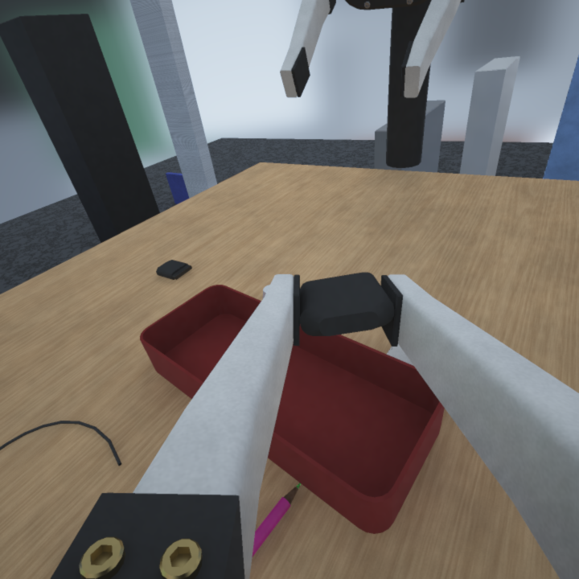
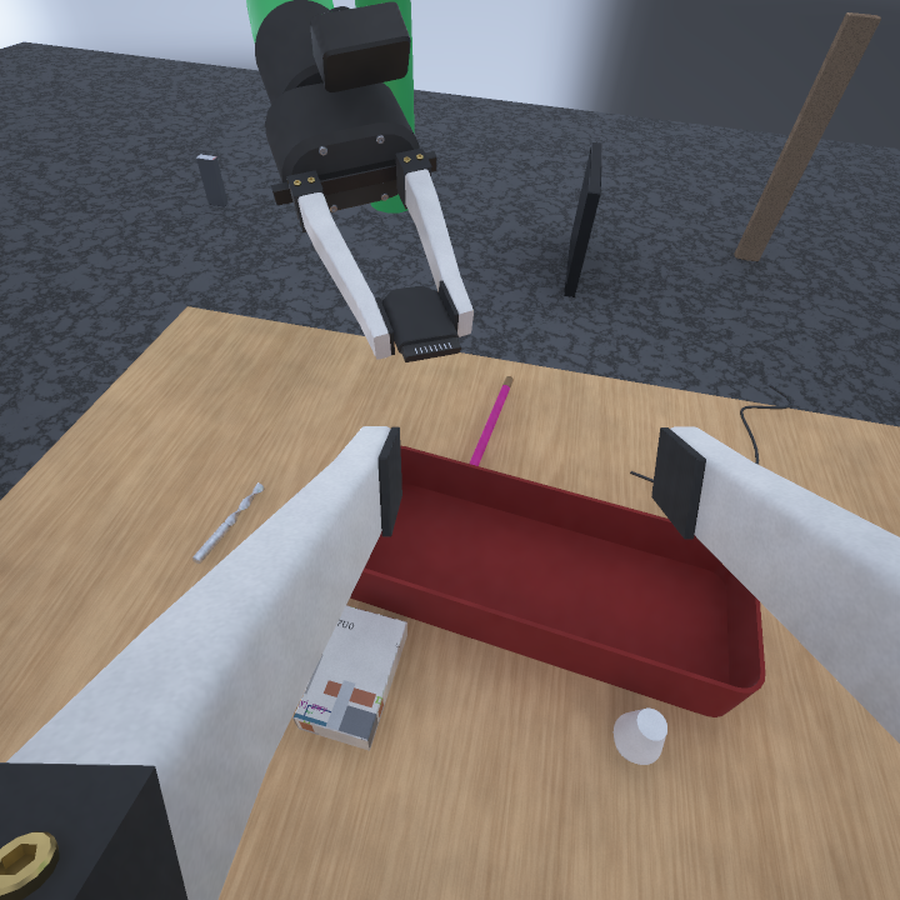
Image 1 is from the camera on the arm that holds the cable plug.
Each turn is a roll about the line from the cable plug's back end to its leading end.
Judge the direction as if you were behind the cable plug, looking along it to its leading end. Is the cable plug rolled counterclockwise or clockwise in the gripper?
Counterclockwise
